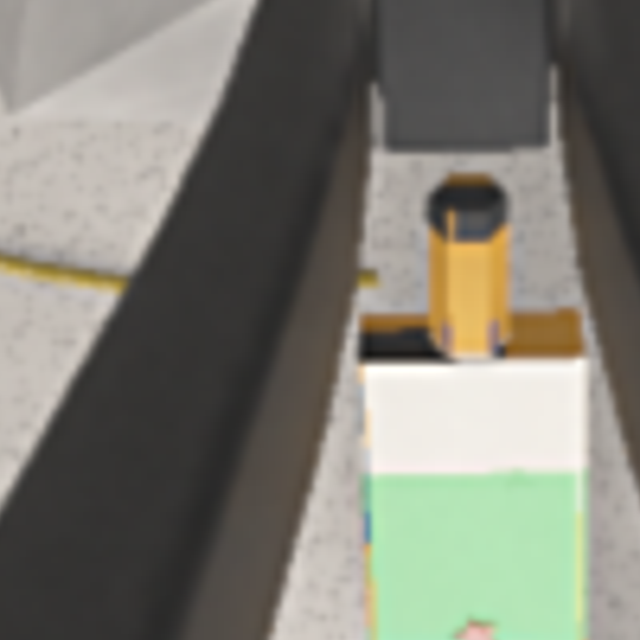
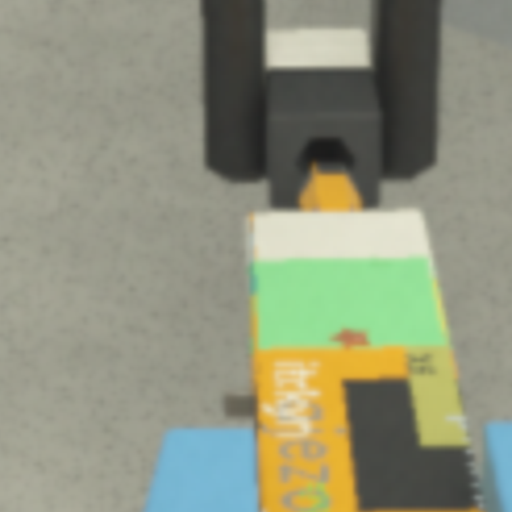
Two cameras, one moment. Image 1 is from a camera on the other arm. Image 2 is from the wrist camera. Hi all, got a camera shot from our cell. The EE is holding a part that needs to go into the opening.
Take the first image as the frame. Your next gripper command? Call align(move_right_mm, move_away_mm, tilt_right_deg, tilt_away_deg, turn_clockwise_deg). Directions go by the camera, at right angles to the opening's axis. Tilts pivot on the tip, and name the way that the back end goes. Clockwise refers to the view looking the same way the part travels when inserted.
align(0.0, 0.1, 0, 0, 0)
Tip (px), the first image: (467,192)
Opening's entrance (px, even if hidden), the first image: (465,113)
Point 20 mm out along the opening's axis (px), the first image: (471,369)
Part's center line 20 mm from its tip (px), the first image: (472,437)
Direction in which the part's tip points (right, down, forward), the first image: [-0.01, -0.89, -0.46]
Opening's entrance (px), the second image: (325,163)
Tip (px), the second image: (328,187)
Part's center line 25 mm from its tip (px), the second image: (343,311)
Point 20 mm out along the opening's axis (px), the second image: (336,255)
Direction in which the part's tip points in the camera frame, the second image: [-0.05, -0.48, 0.87]
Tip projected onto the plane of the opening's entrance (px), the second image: (325,162)
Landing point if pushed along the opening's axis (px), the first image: (465,114)
